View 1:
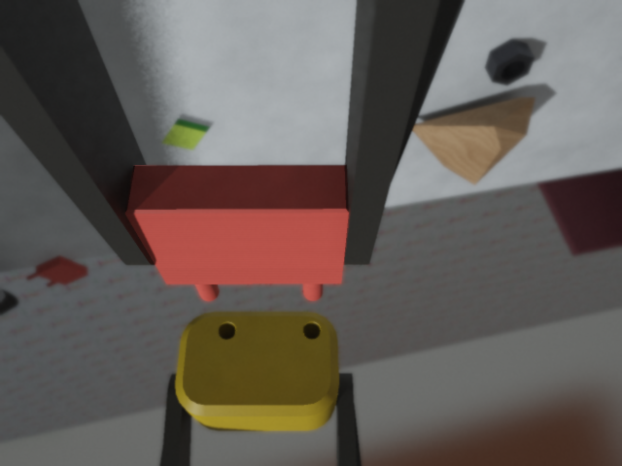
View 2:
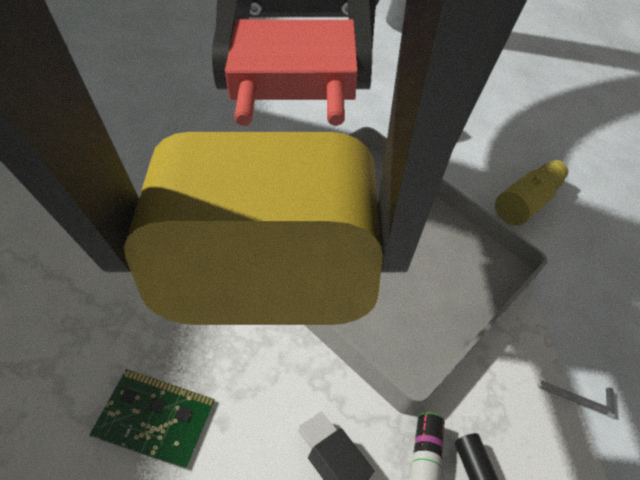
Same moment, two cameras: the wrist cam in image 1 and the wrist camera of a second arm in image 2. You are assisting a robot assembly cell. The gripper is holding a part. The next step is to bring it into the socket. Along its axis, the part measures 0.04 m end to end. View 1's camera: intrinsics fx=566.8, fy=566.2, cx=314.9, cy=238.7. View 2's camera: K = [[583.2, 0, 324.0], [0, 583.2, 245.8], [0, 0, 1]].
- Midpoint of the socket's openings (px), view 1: [269, 330]
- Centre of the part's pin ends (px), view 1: [261, 292]
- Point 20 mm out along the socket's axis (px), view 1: [263, 301]
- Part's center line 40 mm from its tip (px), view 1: [238, 188]
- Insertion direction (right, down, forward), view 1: [0.00, 0.47, 0.88]
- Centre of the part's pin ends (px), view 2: [289, 120]
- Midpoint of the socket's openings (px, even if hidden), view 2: [282, 209]
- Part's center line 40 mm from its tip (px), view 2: [294, 33]
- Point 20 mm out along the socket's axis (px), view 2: [287, 146]
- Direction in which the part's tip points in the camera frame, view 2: [0.00, 0.74, -0.67]
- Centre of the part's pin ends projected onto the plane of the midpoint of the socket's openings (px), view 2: [284, 204]
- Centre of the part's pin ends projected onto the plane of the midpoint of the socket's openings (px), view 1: [270, 335]
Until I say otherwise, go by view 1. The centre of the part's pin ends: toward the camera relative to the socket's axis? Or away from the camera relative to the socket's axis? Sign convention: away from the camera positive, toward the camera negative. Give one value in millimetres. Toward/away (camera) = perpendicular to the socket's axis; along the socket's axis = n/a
-1
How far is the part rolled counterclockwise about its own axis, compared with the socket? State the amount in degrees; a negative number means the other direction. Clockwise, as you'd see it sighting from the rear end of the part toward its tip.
0
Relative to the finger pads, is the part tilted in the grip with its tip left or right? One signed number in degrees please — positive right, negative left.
0
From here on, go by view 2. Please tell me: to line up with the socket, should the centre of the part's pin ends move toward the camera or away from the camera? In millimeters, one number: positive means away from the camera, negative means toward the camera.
1
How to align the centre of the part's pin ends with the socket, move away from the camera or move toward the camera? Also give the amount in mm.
Away, 1 mm
